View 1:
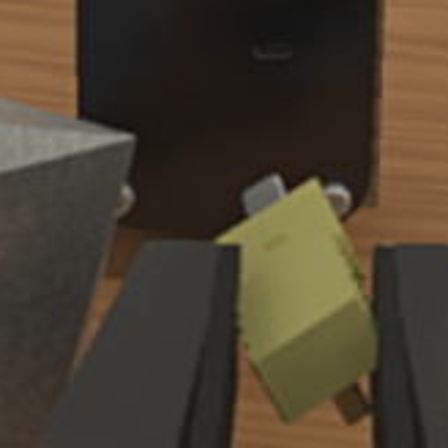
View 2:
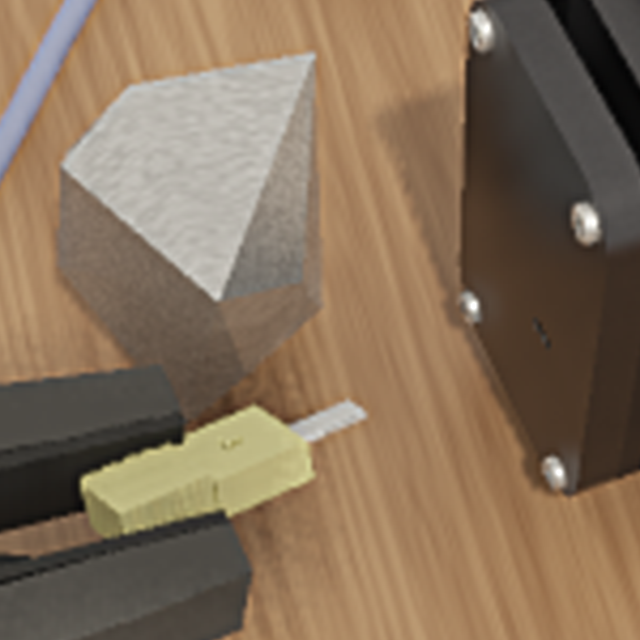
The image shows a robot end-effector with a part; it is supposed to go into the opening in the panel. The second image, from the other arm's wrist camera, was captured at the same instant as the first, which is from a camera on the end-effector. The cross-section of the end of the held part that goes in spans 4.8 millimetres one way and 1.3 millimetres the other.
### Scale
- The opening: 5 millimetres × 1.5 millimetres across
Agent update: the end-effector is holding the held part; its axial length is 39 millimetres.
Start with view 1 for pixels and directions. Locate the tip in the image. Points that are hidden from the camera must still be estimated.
(260, 188)
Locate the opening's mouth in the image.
(273, 51)
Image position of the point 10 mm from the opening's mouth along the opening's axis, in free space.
(270, 89)
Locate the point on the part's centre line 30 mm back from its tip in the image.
(304, 312)
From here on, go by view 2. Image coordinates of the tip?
(356, 409)
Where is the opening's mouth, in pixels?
(542, 333)
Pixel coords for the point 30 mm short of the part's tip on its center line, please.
(165, 493)
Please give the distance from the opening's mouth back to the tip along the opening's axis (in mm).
27.3 mm
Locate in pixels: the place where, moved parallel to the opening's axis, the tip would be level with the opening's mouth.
(539, 344)
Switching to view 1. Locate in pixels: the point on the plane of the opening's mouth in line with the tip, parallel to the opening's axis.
(270, 71)
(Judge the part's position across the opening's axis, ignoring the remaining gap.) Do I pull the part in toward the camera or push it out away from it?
Pull it in toward the camera, 3.1 mm.
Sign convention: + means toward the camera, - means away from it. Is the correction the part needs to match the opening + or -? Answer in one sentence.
The correction is +.
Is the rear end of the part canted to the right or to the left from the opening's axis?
right
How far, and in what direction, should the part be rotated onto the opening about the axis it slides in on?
28 degrees clockwise
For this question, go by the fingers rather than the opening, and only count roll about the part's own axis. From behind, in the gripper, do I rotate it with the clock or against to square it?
with
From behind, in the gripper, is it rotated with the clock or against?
against
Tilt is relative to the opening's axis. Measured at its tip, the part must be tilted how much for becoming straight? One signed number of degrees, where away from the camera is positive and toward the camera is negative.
-12°
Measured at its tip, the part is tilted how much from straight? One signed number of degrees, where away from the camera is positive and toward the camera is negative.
+12°
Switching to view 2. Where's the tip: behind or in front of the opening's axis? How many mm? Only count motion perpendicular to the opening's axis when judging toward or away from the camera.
behind, 2.9 mm
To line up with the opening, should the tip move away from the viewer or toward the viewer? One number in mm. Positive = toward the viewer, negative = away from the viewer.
2.9
